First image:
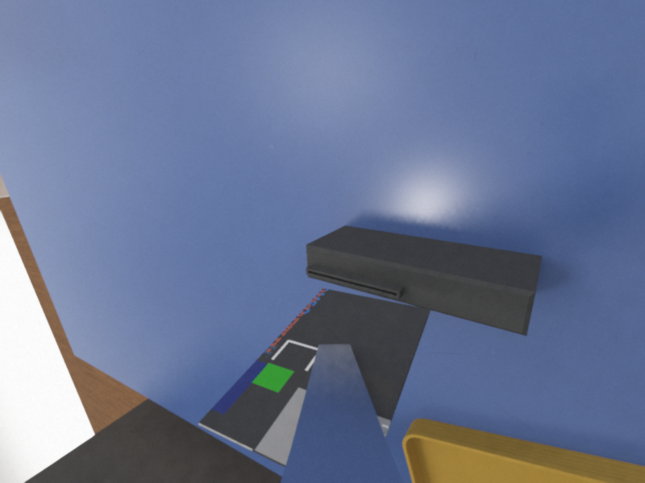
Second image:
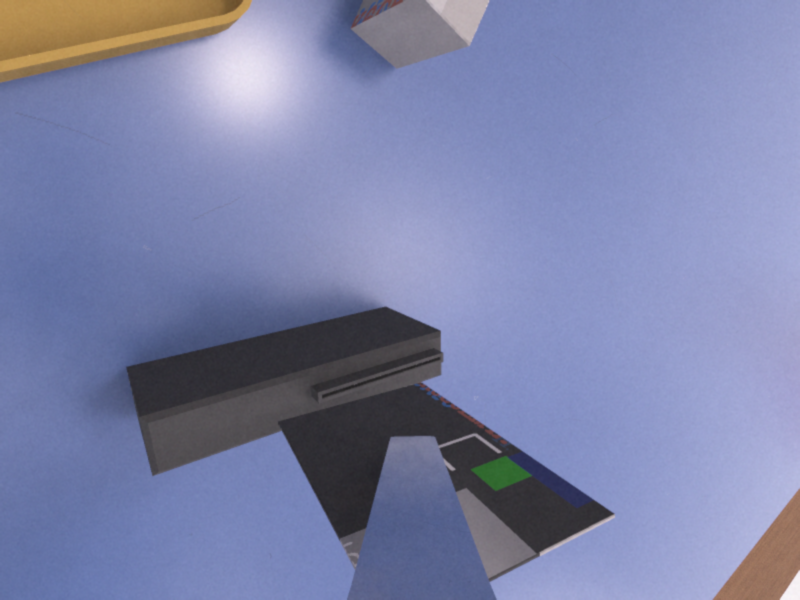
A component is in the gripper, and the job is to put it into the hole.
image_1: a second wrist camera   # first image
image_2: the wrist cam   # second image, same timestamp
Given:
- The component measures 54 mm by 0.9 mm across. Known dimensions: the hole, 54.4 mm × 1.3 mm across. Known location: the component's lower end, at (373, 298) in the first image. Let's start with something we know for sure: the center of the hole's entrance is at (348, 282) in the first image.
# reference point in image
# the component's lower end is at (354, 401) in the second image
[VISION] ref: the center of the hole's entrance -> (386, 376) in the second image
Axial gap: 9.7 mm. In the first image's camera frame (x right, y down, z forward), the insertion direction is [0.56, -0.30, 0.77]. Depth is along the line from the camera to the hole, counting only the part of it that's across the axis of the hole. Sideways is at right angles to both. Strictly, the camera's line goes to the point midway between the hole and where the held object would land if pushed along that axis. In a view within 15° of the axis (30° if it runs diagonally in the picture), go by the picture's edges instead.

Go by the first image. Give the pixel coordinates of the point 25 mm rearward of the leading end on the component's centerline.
(353, 328)
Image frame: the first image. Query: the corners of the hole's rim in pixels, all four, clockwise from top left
(309, 271), (394, 293), (394, 295), (309, 273)
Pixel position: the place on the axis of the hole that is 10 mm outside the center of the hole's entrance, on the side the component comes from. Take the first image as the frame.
(338, 289)
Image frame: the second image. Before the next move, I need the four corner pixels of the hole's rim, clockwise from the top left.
(324, 394), (438, 357), (438, 360), (324, 397)
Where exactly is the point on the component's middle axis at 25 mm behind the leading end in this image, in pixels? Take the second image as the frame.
(383, 431)
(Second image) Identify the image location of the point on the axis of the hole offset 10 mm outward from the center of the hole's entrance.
(400, 385)
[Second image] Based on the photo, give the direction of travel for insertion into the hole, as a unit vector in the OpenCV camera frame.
[-0.56, -0.22, 0.80]
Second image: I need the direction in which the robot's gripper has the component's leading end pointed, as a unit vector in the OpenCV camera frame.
[-0.45, -0.18, 0.88]
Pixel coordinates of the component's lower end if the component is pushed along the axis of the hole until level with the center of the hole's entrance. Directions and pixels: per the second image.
(341, 391)
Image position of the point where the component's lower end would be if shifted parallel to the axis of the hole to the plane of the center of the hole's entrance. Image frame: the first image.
(381, 290)
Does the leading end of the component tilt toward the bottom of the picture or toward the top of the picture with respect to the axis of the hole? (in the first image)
up
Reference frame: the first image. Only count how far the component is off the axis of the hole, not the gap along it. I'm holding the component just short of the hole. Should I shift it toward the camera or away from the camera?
I should shift it away from the camera.
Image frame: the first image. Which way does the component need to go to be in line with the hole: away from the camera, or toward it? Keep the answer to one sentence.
It needs to go away from the camera.
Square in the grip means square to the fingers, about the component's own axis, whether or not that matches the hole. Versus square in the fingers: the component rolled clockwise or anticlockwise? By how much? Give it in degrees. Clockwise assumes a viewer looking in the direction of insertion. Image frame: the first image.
1° anticlockwise
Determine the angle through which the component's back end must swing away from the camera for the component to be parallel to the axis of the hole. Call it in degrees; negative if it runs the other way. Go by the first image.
2
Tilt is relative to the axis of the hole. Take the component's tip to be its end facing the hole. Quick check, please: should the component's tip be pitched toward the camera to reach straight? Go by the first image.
Yes
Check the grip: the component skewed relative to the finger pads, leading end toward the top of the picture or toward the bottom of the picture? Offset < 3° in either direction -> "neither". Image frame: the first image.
up
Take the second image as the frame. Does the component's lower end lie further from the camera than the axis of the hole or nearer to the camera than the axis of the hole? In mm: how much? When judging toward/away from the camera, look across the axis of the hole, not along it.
13.0 mm nearer
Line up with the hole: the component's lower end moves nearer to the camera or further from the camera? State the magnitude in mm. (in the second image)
13.0 mm further
